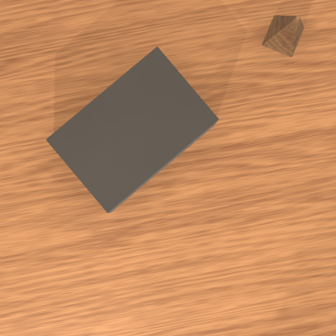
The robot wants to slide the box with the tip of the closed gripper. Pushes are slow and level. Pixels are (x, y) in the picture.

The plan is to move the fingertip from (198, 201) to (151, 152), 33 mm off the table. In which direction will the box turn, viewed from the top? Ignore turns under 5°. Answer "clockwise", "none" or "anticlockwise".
none
